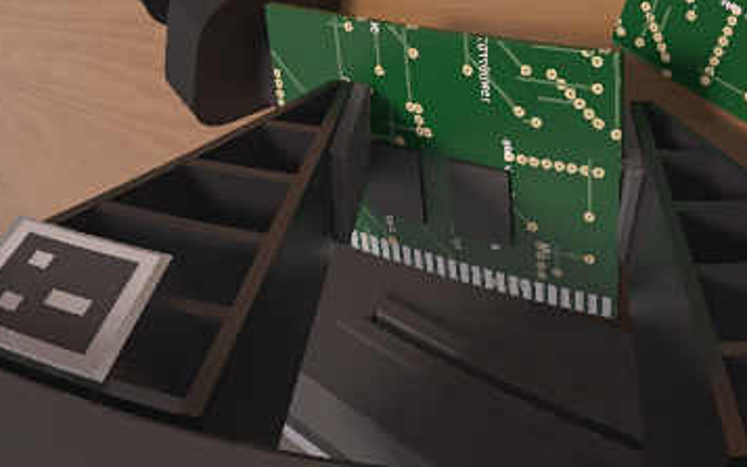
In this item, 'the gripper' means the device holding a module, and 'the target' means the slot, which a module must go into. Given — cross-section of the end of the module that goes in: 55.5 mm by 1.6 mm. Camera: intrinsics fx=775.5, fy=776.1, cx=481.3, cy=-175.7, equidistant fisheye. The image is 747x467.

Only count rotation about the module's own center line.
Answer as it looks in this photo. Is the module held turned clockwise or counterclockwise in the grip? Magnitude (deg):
26 degrees clockwise
